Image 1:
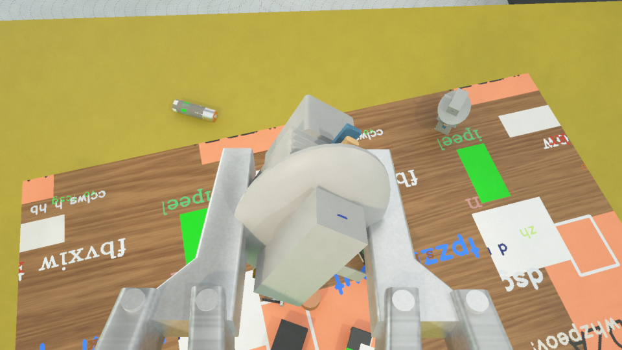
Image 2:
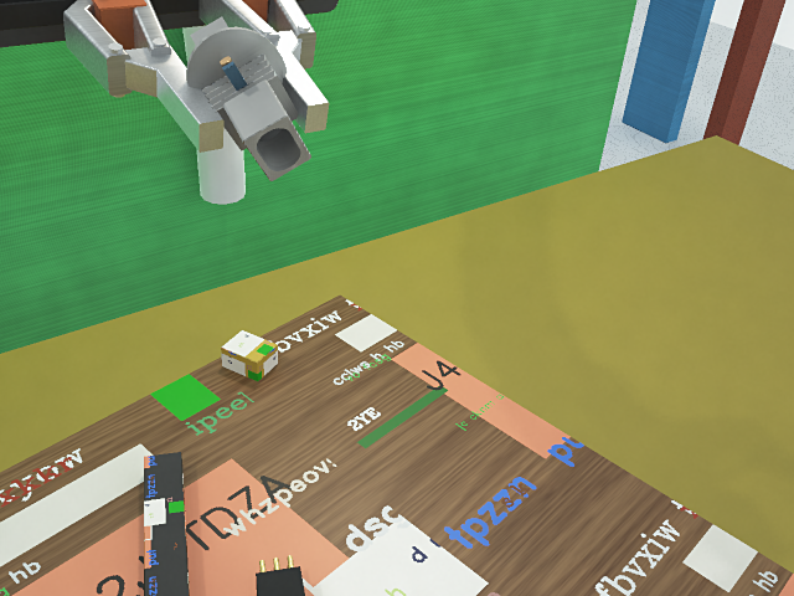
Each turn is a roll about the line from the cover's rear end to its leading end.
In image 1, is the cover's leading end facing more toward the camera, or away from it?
Away
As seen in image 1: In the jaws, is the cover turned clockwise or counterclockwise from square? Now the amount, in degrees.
Clockwise, 30 degrees
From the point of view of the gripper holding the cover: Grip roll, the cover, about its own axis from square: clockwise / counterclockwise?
Clockwise
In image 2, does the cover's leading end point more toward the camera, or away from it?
Toward
